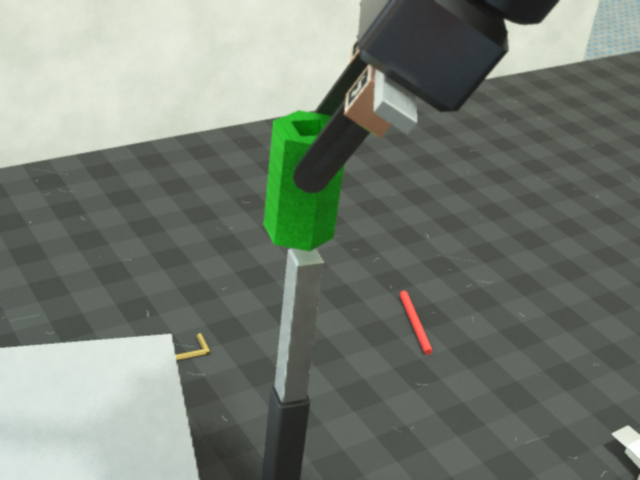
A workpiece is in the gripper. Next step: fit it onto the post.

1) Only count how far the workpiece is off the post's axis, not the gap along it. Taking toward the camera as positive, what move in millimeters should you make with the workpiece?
-1 mm
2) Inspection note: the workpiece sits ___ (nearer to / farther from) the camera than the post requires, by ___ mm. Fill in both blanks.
Nearer to, 1 mm
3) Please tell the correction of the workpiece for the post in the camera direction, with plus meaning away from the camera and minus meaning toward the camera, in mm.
+1 mm
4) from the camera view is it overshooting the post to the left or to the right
to the left
